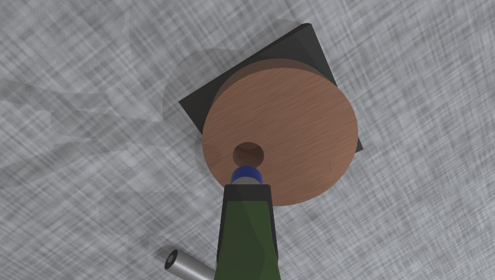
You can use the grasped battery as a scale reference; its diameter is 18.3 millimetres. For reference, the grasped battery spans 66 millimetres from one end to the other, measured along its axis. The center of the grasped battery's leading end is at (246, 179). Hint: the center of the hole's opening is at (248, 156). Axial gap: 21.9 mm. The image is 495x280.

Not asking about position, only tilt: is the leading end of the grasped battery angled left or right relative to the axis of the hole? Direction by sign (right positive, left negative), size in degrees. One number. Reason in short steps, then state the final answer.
Leading end at (246, 179)
10 mm back along its center line: (246, 188)
If it were straight, that would be at (246, 190)
The difference has a component of 0.3 px left
At about 1.84 px/mm, that's 0.3 / 1.84 = 0.2 mm
Its back end leans asin(0.2 / 10) = 1° that way, so its leading end points right
Answer: 1
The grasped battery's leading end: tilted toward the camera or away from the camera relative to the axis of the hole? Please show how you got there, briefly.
If it were straight, the grasped battery would be seen about 36° from end-on
It's seen about 27° from end-on
Its back end leans 36 - 27 = 9° toward the camera, so its leading end points away from the camera
Answer: Away
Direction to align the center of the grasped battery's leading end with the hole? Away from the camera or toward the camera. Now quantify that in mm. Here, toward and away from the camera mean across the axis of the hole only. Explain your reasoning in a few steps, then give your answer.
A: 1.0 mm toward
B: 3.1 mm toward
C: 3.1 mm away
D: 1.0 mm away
Leading end at (246, 179), hole at (248, 156)
Gap along the axis ≈ 21.9 mm
Pushed straight in, it lands at (247, 160)
Its miss has a component of 4.1 px away from the camera
Scale that way ≈ 1.31 px/mm
Offset = 4.1 / 1.31 = 3.1 mm
Answer: B
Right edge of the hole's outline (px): (264, 156)
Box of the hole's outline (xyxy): [232, 142, 264, 169]
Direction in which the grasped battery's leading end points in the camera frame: [0.02, -0.31, 0.95]
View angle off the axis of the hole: 30°
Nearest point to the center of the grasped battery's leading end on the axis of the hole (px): (248, 175)
